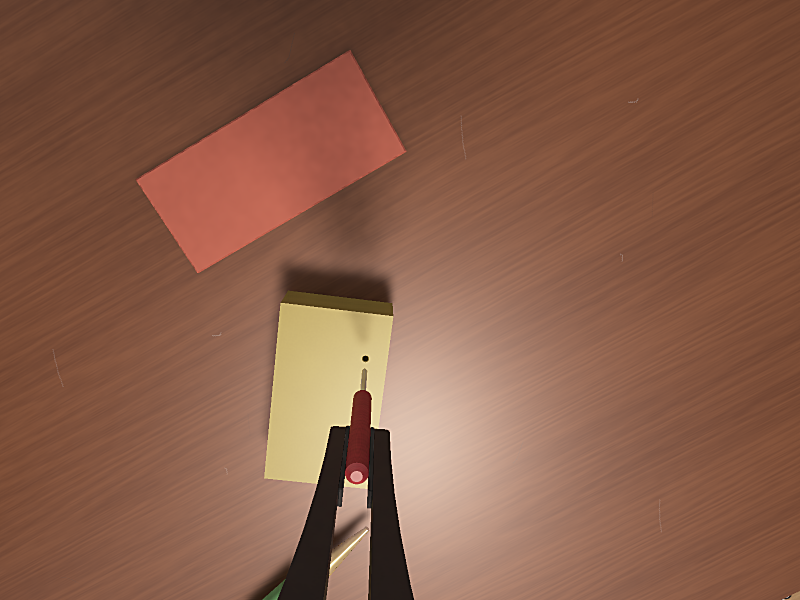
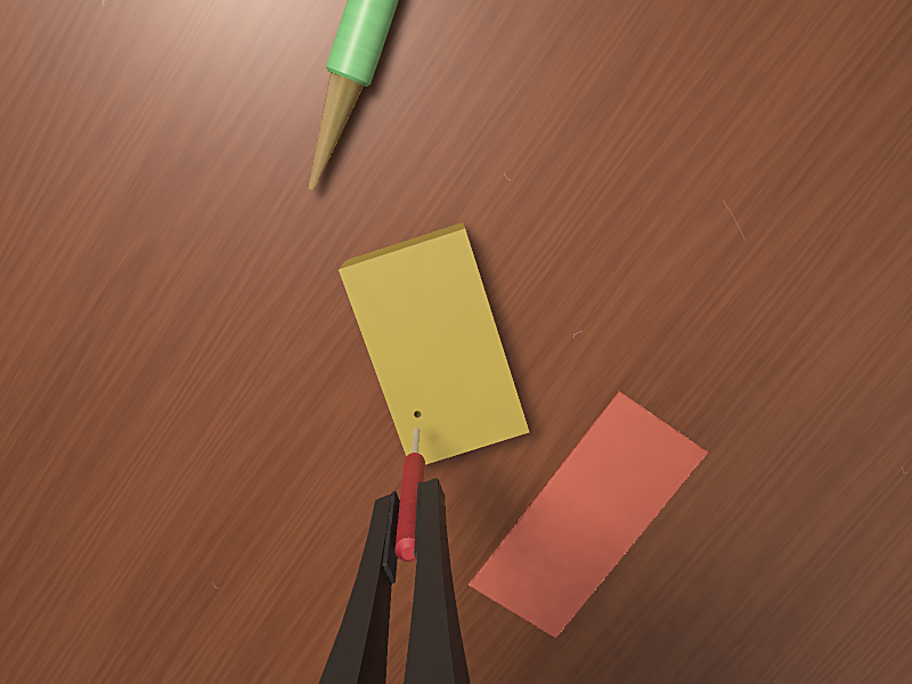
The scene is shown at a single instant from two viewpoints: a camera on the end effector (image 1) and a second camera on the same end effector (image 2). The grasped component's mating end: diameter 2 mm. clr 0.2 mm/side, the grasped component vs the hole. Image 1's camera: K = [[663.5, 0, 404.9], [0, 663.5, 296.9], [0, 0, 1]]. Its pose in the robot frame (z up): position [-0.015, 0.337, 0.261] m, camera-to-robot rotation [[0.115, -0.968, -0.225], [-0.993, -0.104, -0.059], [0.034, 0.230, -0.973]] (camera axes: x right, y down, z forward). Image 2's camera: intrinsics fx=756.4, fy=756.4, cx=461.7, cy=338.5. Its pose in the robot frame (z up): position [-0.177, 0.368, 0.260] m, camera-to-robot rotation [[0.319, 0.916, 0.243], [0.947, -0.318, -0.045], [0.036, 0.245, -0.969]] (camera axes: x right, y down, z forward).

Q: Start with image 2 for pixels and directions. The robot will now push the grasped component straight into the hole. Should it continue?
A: Yes. It's lined up and straight, so guide it straight in.
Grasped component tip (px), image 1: x=364, y=368
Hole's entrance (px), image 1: x=365, y=358
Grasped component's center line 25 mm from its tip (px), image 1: x=362, y=394
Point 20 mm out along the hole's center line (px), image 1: x=364, y=377
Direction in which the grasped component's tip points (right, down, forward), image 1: [-0.03, -0.24, 0.97]
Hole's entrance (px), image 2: x=417, y=414
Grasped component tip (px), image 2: x=417, y=427
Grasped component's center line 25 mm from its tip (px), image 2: x=414, y=458
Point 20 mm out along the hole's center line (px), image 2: x=416, y=436
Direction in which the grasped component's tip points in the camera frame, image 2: [-0.03, -0.24, 0.97]
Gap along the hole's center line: 11.5 mm
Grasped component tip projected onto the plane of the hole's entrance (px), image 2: x=417, y=415
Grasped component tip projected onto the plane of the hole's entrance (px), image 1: x=365, y=358
